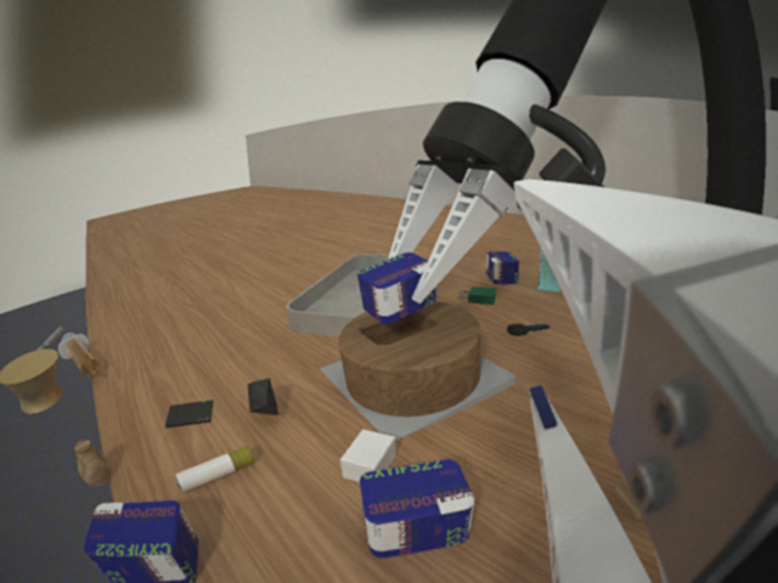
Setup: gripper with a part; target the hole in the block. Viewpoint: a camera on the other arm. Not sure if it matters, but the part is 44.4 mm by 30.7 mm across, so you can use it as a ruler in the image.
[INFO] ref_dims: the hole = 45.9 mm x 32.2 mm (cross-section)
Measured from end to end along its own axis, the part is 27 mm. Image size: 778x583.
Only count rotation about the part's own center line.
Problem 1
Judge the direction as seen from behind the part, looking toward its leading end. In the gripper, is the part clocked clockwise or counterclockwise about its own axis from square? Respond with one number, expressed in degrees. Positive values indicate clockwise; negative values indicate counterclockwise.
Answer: -4.1
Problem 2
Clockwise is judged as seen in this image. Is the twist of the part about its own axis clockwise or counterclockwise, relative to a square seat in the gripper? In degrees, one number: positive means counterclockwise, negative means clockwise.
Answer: 4.1
